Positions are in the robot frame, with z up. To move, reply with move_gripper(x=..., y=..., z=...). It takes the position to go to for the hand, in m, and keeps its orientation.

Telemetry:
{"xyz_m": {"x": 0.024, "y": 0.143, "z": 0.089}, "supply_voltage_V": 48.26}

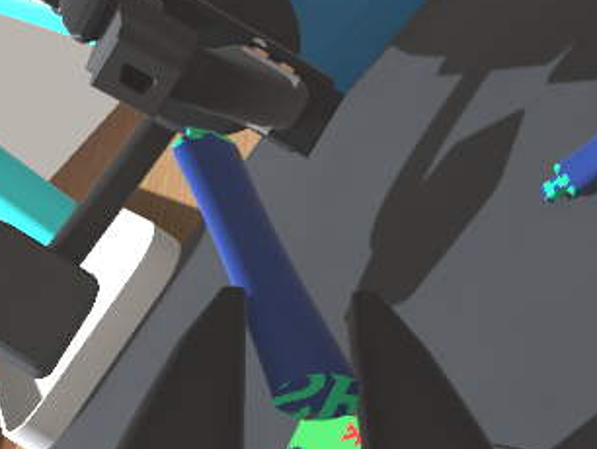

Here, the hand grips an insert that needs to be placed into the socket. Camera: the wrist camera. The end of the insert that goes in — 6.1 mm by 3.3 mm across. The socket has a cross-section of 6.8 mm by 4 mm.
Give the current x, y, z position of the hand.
{"x": 0.024, "y": 0.143, "z": 0.089}
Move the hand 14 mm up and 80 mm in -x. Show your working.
Now at {"x": 0.024, "y": 0.143, "z": 0.089}
Move by {"x": -0.080, "y": 0.000, "z": 0.014}
x: 0.024 - 0.080 = -0.056
y: 0.143 + 0.000 = 0.143
z: 0.089 + 0.014 = 0.103
So: move_gripper(x=-0.056, y=0.143, z=0.103)
